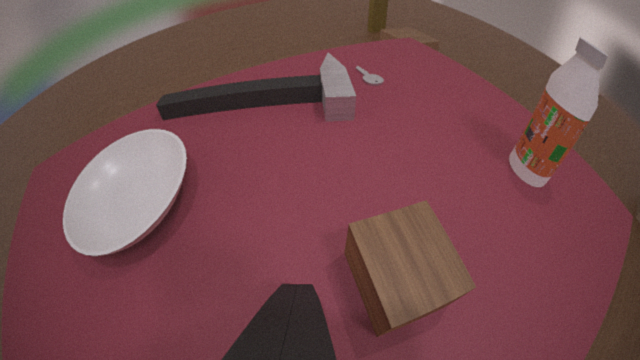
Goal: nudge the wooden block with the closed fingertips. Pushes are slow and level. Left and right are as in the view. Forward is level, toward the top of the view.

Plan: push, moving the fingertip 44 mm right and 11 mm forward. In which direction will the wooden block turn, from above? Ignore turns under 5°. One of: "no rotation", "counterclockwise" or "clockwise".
no rotation
